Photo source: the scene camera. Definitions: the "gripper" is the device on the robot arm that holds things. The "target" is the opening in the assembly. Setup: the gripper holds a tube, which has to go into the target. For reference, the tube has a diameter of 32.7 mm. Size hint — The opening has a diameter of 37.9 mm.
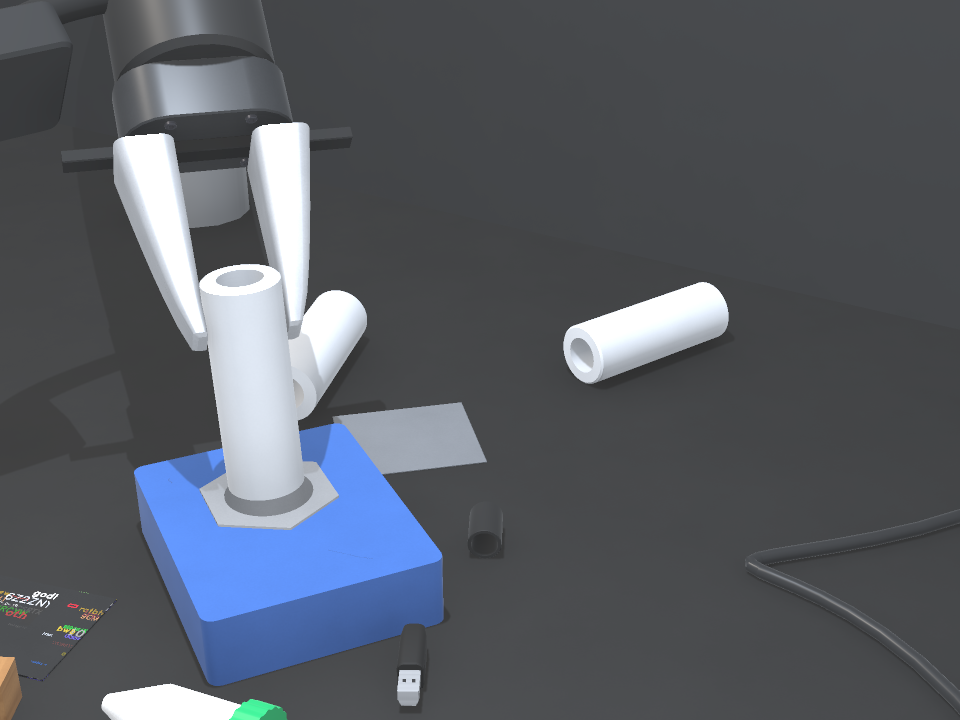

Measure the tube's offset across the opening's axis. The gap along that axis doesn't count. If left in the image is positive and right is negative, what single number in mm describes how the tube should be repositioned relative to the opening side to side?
-0.6 mm
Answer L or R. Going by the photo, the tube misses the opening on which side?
L
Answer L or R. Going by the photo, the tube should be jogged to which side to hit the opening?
R
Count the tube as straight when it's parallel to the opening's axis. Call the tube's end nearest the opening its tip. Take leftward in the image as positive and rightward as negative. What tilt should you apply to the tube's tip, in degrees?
2°
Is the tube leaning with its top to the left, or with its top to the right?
Top to the left
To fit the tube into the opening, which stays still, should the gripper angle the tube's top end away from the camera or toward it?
Angle the top end 2 degrees toward the camera.
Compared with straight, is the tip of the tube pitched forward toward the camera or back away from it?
The tip is pitched forward toward the camera.
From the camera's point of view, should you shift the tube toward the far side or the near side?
The near side
